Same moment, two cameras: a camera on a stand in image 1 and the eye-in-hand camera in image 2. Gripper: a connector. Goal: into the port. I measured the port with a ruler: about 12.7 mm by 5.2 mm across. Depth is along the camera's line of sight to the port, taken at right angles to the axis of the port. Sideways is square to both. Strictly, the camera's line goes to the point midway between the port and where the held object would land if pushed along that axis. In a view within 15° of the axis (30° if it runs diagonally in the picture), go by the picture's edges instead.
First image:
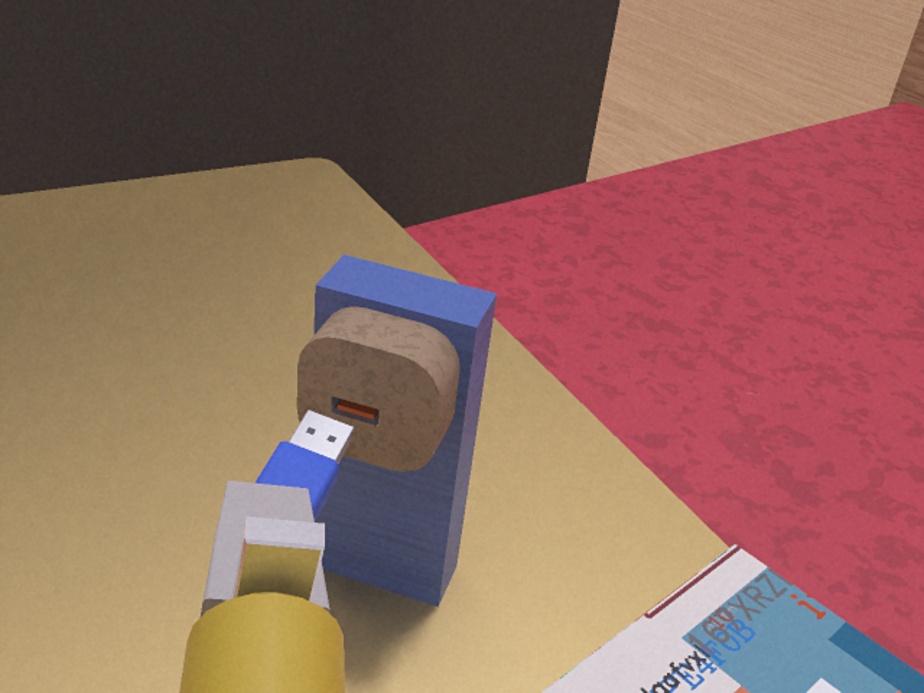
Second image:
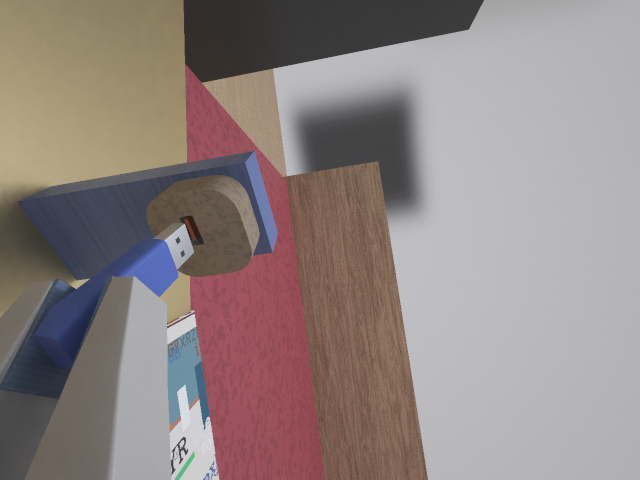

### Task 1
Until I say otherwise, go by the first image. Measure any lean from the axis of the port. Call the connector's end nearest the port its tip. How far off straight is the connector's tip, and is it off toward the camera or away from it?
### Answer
10°, toward the camera
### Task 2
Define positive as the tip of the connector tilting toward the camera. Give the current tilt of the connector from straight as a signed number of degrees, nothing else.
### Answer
10
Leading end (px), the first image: (330, 423)
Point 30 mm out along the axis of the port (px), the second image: (152, 281)
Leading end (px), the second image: (184, 237)
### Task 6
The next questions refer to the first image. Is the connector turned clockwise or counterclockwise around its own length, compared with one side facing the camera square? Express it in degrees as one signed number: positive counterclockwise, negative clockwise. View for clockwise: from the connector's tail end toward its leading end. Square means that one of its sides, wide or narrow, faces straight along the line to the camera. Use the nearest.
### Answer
14
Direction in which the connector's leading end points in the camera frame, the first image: [0.32, -0.65, 0.69]
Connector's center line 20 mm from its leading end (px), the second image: (144, 273)
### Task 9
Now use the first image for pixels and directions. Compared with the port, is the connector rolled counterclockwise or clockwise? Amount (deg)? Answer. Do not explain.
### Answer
7° clockwise
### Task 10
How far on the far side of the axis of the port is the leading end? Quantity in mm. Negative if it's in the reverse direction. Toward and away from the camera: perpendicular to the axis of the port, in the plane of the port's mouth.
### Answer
-1
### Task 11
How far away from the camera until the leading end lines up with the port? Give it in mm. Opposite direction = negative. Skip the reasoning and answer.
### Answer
1
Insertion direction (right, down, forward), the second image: [0.01, -0.50, 0.86]
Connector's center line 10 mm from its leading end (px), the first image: (313, 454)
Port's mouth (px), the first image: (354, 411)
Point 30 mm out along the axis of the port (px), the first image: (302, 485)
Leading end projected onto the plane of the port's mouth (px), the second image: (194, 224)
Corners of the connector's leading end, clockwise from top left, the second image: (173, 222), (185, 223), (194, 252), (183, 251)
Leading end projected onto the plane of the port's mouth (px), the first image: (346, 402)
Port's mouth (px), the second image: (192, 231)
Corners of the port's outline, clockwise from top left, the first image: (331, 395), (379, 409), (378, 426), (330, 412)
